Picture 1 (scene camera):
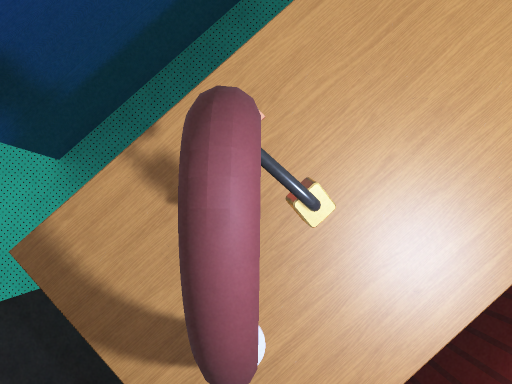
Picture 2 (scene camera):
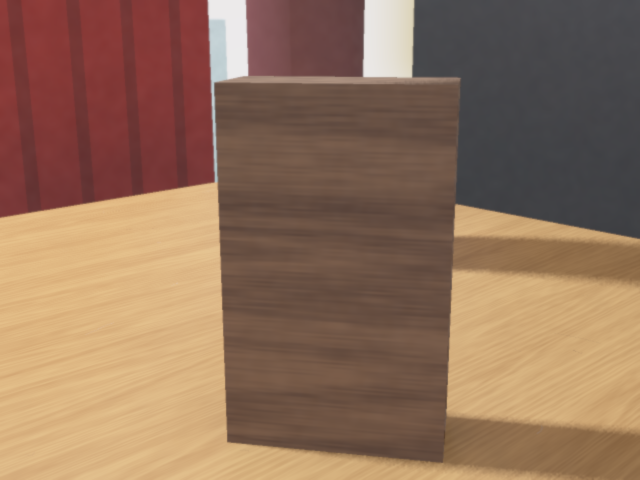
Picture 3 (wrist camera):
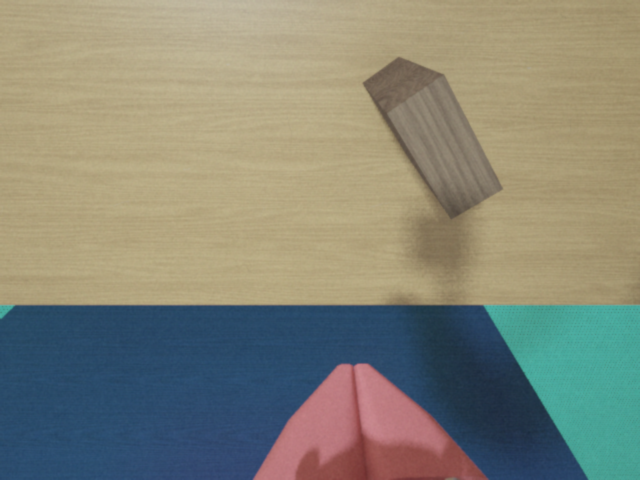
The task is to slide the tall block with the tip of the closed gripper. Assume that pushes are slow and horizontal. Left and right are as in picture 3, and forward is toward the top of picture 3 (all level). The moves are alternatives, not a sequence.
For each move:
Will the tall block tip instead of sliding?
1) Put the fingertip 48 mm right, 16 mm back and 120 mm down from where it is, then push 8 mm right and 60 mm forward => Yes.
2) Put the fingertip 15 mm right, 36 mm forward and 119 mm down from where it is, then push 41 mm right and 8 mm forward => Yes.
